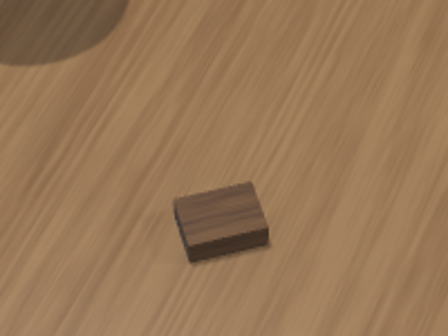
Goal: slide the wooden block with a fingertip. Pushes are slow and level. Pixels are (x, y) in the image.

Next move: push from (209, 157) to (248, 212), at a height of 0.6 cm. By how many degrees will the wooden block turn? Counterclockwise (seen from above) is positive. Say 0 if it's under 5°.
-41
